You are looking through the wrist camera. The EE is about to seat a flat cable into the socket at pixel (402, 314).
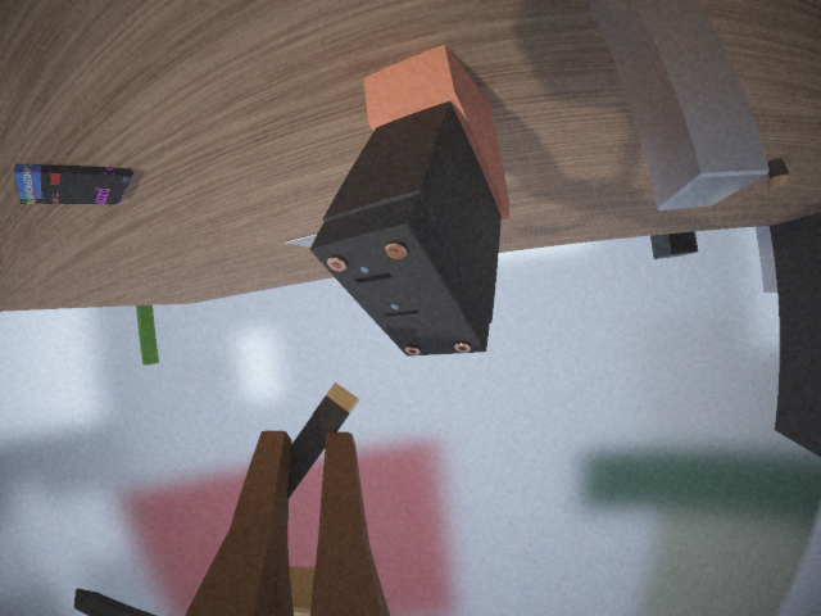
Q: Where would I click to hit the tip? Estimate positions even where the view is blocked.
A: x=347, y=390
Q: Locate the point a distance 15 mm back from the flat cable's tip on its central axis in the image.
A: x=312, y=439
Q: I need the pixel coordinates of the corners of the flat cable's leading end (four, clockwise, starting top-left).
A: x=335, y=381, x=357, y=397, x=360, y=399, x=337, y=383
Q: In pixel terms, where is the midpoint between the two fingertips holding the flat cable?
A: x=308, y=435
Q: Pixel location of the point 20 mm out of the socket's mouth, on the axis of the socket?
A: x=384, y=380
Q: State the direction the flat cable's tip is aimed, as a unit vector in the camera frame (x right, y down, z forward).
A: [0.56, -0.78, 0.29]
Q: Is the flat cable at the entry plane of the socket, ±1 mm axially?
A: no
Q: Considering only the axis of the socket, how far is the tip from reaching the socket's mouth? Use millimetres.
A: 25.3 mm
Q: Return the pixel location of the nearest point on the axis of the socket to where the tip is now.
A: x=378, y=399
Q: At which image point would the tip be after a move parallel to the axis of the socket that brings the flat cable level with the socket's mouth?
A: x=374, y=306
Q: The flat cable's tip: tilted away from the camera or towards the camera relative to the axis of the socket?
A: towards
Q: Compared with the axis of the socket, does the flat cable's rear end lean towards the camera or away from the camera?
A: away
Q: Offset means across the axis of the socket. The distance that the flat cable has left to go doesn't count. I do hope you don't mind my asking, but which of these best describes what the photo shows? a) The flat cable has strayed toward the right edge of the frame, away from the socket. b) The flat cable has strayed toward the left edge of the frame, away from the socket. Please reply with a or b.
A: b
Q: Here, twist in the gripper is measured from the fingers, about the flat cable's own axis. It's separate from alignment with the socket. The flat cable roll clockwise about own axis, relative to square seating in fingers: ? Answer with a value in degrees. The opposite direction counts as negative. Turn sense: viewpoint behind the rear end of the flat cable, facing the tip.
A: -35
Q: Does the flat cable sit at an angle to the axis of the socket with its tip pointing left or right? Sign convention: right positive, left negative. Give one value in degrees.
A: 19
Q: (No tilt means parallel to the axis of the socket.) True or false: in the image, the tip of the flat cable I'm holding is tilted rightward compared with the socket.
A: True
